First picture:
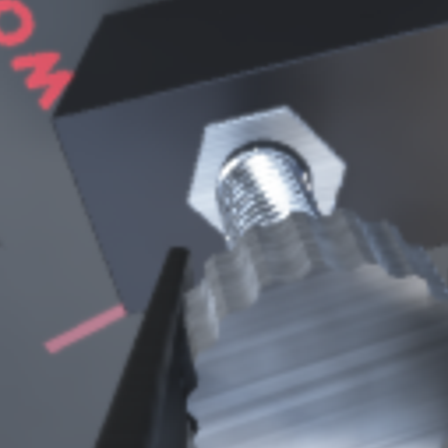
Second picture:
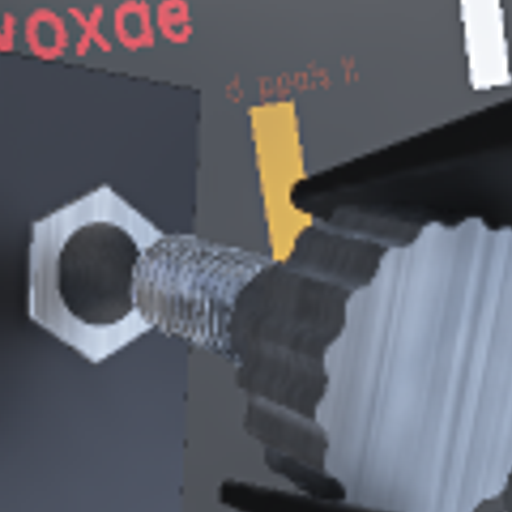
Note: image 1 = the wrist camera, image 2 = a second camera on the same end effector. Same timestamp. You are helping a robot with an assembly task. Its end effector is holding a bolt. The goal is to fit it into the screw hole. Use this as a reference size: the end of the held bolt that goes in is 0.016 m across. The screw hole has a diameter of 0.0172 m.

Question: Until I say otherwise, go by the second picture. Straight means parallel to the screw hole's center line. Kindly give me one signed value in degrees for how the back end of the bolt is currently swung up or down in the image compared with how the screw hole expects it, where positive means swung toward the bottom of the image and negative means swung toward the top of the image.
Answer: +11°

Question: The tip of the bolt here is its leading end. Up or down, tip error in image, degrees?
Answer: Up 11°

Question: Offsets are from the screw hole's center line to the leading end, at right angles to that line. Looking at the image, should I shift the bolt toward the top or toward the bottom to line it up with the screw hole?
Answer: Shift it toward the top of the image.

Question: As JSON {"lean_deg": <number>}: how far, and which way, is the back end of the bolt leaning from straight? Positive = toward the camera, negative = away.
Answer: {"lean_deg": 5}

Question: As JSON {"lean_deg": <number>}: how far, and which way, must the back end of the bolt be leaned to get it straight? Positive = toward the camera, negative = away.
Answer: {"lean_deg": -5}

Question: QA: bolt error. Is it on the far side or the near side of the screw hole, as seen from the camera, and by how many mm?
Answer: Far side, 4.6 mm

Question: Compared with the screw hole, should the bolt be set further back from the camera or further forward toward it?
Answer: Further forward

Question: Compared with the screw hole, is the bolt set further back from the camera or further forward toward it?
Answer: Further back
